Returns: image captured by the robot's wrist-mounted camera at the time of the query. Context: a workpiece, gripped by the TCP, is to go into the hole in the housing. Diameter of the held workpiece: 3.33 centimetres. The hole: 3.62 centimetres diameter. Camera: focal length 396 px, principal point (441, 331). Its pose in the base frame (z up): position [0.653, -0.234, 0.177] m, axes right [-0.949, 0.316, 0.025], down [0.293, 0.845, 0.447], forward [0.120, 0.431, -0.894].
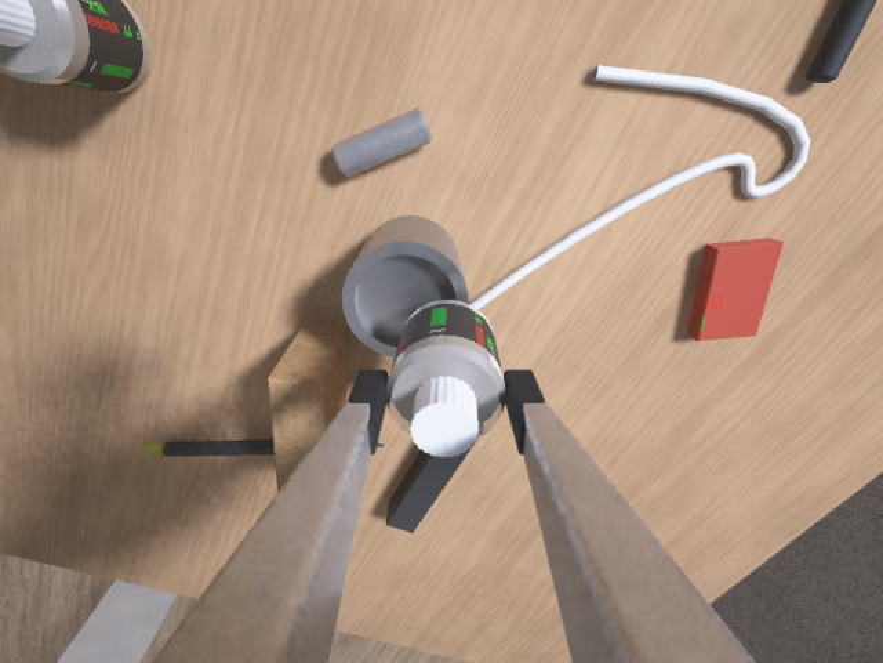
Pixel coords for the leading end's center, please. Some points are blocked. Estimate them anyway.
(447, 341)

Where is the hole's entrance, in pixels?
(405, 304)

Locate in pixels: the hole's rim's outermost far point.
(406, 348)

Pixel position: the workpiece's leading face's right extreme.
(488, 343)

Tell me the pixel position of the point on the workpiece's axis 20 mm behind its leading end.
(446, 369)

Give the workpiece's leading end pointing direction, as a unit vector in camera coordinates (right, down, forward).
[0.03, -0.41, 0.91]

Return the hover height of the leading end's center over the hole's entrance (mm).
6

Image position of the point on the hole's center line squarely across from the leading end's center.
(404, 310)

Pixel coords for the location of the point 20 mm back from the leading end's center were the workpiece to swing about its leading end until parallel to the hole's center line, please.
(450, 371)

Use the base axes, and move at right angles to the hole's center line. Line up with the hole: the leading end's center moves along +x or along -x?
+x

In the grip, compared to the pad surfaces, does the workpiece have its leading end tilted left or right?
right

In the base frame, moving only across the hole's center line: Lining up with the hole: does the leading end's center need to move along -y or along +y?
-y

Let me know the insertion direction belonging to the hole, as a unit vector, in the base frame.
[0.00, 0.00, -1.00]

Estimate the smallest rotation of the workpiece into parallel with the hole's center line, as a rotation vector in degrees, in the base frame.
[-3, -2, 0]

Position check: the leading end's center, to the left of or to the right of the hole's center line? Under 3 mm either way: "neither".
right

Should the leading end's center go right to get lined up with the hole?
no

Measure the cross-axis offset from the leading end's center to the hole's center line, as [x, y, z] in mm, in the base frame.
[10.2, -16.3, 0.0]

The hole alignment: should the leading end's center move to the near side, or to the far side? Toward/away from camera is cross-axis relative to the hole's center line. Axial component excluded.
near side

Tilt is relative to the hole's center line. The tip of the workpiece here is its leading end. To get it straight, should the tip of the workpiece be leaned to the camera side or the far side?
Lean it 2° to the camera side.

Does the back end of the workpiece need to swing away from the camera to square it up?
Yes
